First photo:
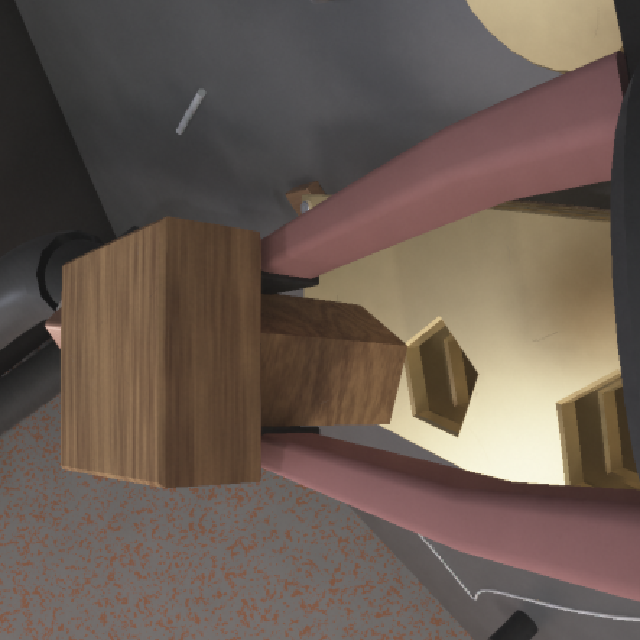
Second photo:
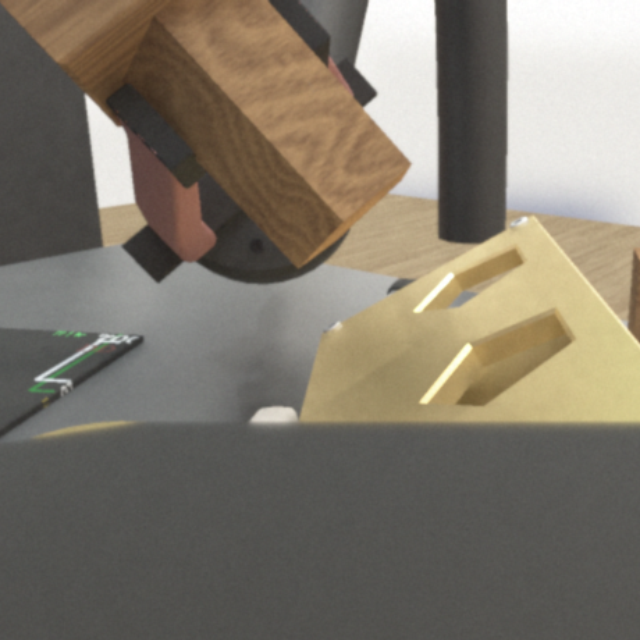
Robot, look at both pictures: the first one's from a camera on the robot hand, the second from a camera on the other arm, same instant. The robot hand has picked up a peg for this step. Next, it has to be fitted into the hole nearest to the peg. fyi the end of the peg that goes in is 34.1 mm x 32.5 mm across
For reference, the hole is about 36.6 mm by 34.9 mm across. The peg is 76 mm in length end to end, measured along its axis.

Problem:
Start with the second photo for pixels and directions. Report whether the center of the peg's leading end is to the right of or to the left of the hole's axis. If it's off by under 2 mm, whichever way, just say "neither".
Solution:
Left

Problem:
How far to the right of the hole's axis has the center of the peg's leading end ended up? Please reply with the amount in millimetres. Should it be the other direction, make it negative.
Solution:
-10.6

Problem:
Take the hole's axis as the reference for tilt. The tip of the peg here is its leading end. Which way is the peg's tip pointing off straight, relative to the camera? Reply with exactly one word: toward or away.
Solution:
toward

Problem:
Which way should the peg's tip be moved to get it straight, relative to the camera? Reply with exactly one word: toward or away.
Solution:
away

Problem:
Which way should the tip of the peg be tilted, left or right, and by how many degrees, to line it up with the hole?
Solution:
Left, 12 degrees

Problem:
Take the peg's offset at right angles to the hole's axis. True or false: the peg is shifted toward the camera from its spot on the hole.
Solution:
False

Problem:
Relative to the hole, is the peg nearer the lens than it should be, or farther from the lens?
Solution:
Farther

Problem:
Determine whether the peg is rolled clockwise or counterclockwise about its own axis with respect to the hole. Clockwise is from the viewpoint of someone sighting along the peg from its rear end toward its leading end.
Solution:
Counterclockwise

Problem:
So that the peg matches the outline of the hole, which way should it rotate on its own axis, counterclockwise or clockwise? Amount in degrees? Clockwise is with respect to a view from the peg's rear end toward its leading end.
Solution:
Clockwise, 15°
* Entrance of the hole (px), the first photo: (436, 378)
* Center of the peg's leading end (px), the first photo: (361, 370)
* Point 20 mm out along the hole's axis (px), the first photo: (387, 387)
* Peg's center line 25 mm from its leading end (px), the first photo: (290, 366)
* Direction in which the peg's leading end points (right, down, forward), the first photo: [0.82, 0.00, 0.57]
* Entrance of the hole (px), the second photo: (499, 358)
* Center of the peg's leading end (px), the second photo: (358, 214)
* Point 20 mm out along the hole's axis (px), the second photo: (455, 282)
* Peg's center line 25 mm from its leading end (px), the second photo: (279, 128)
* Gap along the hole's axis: 40.4 mm
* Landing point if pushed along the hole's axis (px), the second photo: (448, 361)
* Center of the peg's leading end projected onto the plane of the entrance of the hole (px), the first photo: (470, 351)

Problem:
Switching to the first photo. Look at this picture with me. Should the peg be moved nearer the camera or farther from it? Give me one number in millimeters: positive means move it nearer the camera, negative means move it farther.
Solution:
-18.4 mm

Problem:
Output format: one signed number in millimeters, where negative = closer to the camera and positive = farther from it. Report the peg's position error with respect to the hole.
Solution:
-18.4
